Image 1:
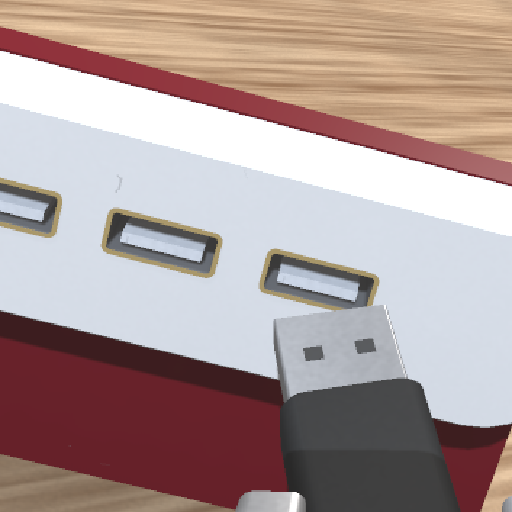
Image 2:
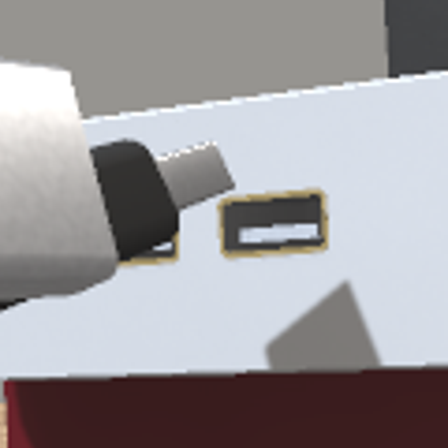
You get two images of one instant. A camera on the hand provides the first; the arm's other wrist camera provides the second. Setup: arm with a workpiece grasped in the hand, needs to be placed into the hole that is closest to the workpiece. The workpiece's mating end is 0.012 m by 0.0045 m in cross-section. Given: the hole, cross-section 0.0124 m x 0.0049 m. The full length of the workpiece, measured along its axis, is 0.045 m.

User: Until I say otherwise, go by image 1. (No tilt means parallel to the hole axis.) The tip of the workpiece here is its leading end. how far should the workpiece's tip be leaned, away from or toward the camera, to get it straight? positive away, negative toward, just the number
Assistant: +14°
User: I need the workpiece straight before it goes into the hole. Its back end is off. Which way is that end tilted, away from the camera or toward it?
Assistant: Away from the camera.
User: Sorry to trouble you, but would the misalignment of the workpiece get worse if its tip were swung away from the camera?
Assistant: No
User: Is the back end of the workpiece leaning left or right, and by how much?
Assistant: Right, 15°
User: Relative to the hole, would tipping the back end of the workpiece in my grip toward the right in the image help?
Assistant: No
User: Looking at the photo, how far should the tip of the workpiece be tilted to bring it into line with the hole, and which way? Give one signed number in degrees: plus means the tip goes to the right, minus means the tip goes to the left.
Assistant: 15°
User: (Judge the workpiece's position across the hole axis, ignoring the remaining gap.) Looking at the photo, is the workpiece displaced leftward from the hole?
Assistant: No
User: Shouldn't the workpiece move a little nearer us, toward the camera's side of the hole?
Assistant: No
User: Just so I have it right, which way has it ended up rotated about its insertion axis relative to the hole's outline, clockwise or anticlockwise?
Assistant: Anticlockwise
